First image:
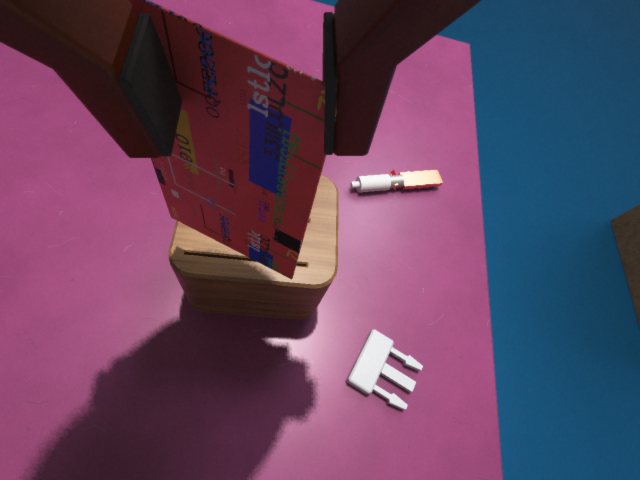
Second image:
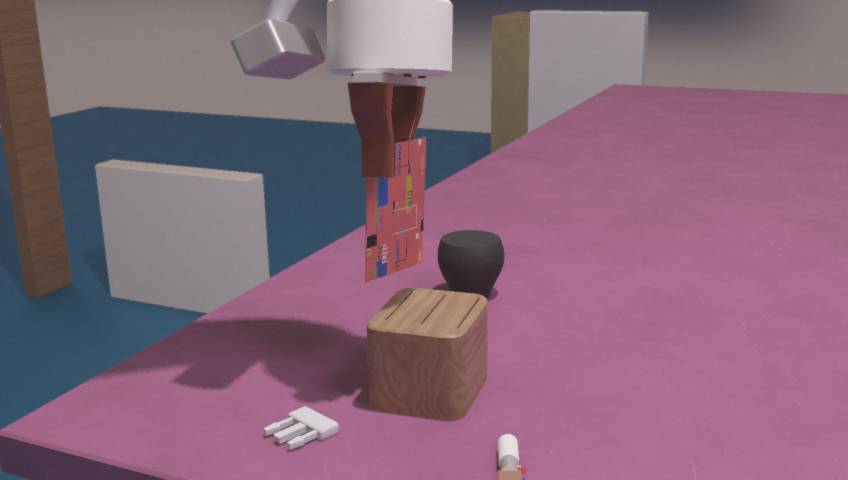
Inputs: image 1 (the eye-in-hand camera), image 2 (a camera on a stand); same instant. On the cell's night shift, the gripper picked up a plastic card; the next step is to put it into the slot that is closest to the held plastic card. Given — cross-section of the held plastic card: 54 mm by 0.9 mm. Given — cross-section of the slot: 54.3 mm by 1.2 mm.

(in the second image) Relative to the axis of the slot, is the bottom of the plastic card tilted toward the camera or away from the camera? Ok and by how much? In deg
away, 1°

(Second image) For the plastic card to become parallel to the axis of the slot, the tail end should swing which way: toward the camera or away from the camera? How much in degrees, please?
away, 1°

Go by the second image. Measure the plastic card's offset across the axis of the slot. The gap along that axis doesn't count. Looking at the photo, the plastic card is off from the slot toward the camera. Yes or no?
No

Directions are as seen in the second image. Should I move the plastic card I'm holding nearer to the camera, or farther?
I should move it nearer.

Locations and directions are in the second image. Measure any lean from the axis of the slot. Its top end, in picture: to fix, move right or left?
left

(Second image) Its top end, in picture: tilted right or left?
right

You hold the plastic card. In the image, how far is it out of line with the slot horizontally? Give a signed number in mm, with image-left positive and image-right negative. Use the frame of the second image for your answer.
+3 mm

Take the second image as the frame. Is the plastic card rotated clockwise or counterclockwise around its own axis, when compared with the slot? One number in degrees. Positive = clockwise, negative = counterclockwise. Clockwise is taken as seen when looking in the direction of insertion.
24

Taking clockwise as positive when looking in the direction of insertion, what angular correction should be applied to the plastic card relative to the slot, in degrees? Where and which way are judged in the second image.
-24°

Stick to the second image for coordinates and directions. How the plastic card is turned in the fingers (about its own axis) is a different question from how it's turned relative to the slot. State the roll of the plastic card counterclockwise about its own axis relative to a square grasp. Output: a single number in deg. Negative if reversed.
-26

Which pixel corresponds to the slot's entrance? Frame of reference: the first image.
(246, 258)

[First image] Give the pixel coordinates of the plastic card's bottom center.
(231, 247)

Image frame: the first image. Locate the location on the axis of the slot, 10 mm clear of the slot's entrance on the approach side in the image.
(246, 249)

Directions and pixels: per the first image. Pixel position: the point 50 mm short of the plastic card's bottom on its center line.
(223, 161)

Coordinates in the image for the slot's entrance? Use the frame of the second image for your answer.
(399, 304)

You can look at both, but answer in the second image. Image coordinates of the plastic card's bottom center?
(394, 272)

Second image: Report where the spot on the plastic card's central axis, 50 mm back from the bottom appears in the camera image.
(396, 198)

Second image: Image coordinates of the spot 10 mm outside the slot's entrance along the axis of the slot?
(399, 290)

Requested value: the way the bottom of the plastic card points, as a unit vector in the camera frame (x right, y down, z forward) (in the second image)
[-0.03, 0.95, 0.31]

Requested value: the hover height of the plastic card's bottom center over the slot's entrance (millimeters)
20 mm

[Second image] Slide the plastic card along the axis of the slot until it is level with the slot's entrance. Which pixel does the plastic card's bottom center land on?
(395, 301)

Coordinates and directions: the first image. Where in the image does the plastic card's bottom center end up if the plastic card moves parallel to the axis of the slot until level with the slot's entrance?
(233, 266)
